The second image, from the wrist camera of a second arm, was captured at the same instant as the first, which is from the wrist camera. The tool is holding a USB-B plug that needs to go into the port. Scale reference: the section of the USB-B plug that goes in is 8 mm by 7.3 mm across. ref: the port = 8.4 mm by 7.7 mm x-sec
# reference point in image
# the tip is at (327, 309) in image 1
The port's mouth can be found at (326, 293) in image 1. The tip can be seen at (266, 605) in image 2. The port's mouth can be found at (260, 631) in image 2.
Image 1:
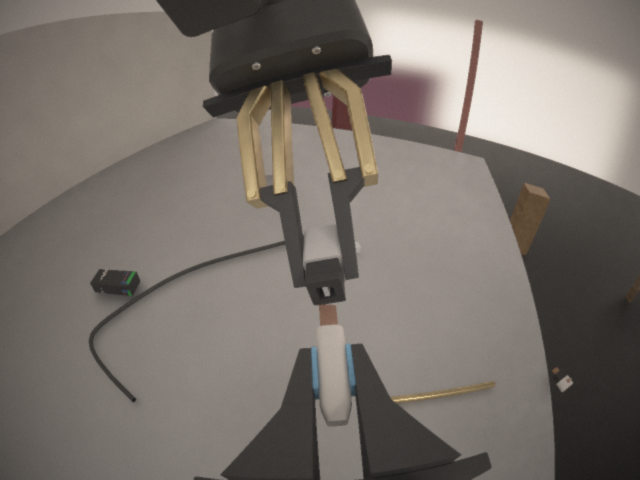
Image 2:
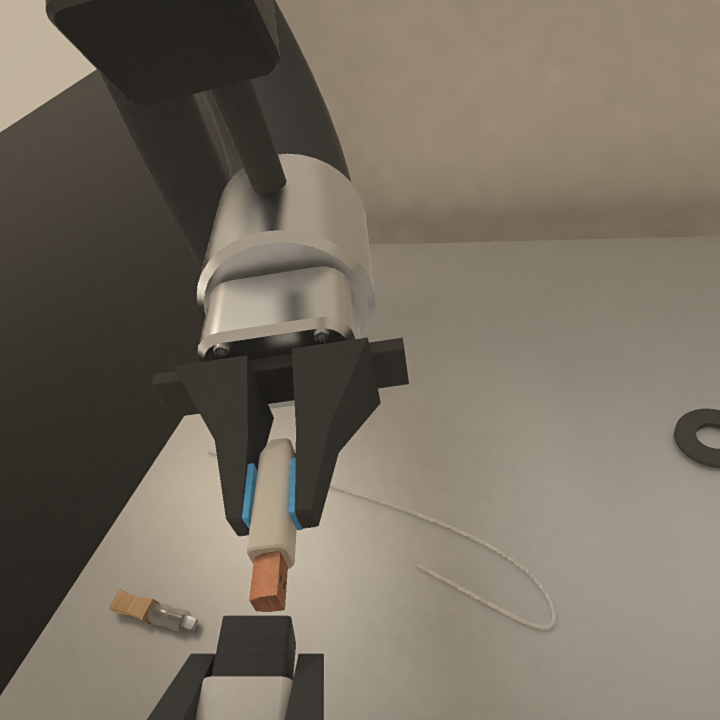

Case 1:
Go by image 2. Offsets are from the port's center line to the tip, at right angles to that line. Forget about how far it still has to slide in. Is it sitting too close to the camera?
No
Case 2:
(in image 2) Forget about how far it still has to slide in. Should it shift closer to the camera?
Yes
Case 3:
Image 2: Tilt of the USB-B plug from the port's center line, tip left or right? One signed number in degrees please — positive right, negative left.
+2
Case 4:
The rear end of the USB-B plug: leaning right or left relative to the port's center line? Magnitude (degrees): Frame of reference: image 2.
left, 2°
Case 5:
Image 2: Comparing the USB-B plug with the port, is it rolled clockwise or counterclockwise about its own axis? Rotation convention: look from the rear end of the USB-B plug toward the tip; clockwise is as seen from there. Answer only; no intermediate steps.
clockwise
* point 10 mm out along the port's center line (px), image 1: (326, 311)
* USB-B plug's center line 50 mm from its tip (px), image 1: (337, 421)
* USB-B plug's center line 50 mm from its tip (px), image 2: (281, 448)
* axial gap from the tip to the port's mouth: 7 mm
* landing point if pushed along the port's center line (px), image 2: (262, 635)
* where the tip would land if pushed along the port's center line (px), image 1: (327, 296)
